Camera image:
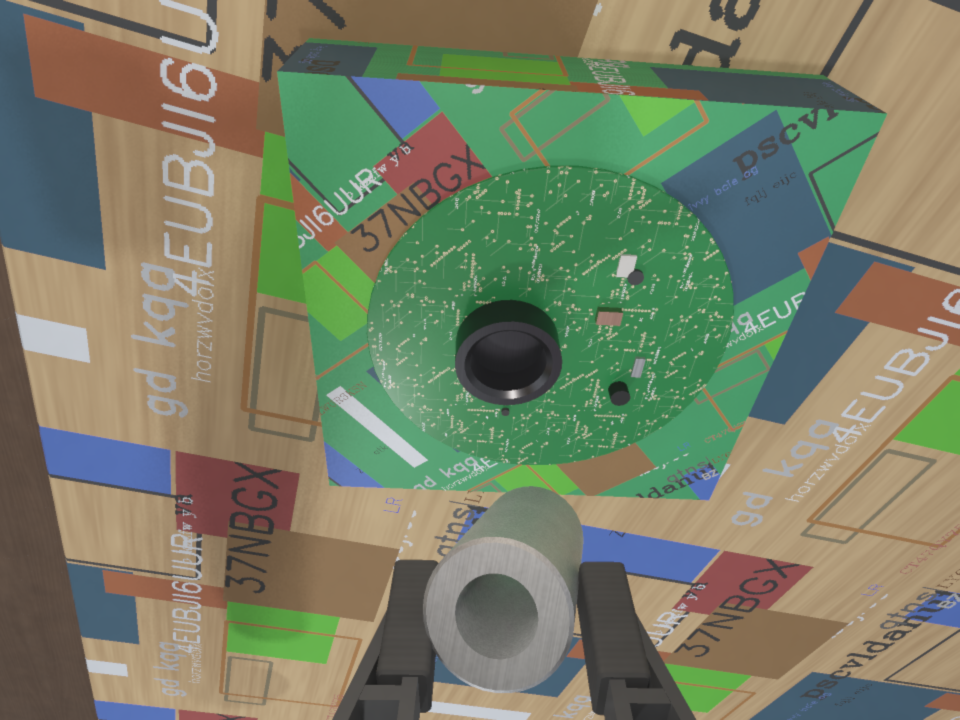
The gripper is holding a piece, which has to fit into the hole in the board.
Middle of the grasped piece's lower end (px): (531, 537)
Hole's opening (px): (508, 365)
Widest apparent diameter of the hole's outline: 77 px
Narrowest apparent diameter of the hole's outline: 59 px
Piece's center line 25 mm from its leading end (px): (519, 565)
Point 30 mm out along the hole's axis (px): (512, 425)
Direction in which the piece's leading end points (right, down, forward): [0.19, 0.04, 0.98]
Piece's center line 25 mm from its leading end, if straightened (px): (540, 632)
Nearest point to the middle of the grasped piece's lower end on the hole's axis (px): (521, 548)
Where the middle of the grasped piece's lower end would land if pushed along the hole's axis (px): (516, 354)

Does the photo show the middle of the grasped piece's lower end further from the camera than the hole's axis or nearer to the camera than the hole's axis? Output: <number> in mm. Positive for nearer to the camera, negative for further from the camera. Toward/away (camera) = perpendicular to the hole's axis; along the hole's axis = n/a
4.6

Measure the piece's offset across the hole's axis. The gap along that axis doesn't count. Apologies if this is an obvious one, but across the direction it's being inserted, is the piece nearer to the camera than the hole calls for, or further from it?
nearer

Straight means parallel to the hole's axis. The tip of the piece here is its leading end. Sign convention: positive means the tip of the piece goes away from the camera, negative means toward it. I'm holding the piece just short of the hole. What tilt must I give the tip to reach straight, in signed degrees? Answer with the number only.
-42

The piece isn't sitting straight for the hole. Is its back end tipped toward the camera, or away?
Toward

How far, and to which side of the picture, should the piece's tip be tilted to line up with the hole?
8° to the left

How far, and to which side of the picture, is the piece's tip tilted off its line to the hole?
8° to the right
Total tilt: 42°
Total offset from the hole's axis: 5.4 mm
